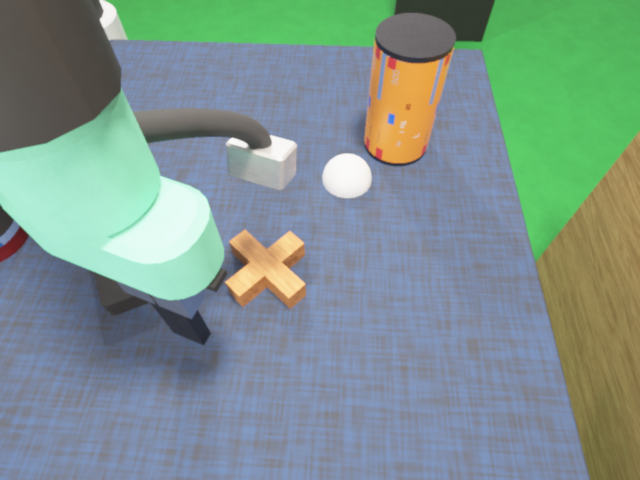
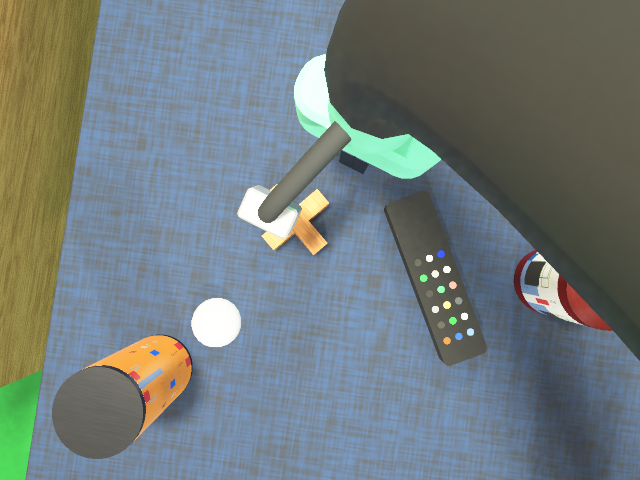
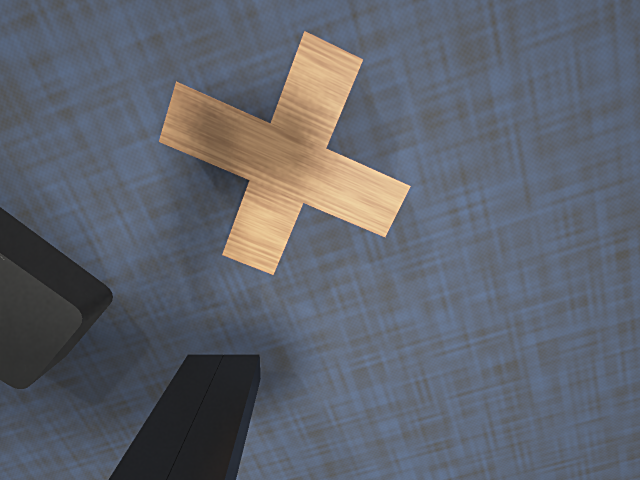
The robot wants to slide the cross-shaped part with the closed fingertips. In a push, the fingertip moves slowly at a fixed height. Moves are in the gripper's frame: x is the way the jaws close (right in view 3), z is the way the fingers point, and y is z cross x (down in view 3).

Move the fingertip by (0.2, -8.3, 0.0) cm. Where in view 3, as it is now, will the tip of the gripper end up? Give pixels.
(213, 137)

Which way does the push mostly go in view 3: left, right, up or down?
up

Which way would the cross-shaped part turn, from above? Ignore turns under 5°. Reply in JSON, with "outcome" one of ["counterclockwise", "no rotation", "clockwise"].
{"outcome": "clockwise"}
